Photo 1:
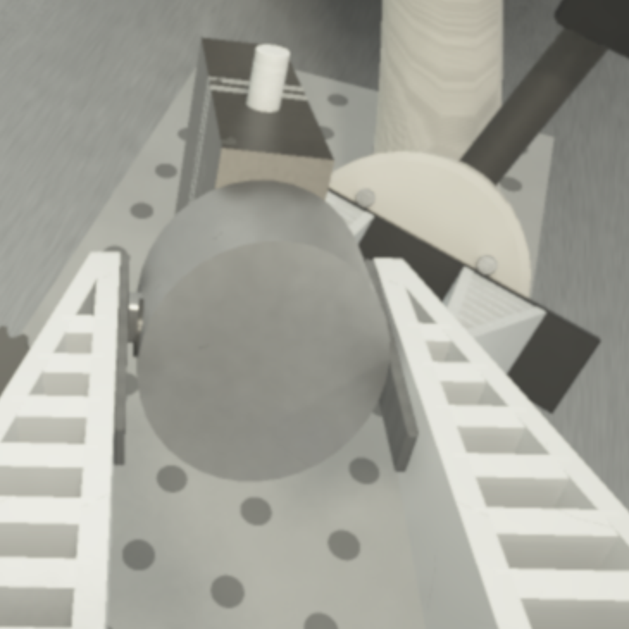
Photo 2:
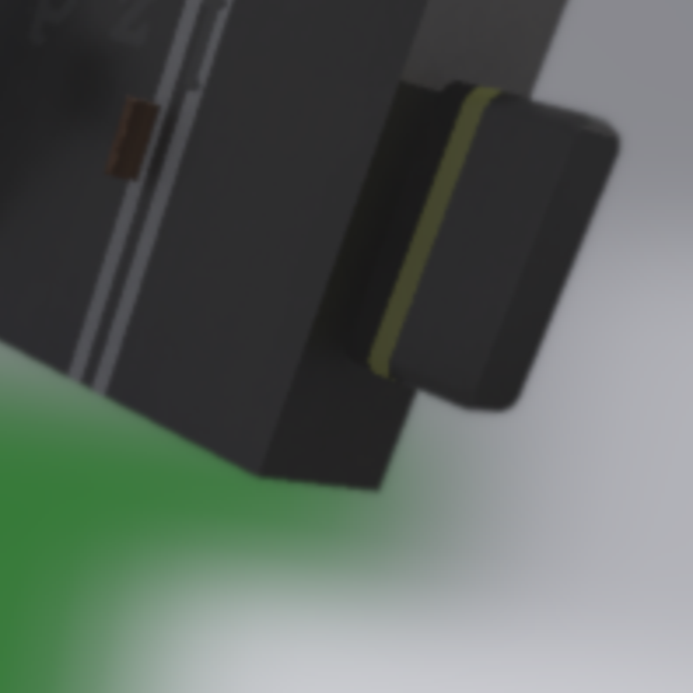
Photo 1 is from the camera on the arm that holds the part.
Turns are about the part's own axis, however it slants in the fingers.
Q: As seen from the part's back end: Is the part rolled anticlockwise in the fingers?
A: no
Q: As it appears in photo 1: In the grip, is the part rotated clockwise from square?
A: yes
